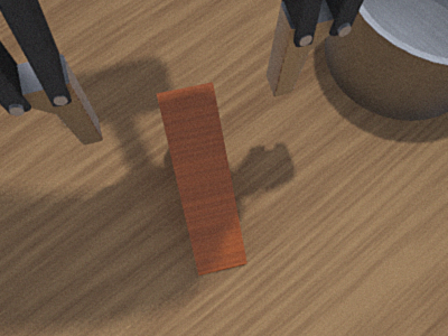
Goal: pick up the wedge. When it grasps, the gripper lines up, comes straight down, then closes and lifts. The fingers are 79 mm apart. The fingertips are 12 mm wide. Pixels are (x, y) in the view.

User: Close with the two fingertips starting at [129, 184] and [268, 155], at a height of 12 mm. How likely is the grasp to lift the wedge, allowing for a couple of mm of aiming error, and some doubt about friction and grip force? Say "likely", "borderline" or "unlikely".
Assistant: likely
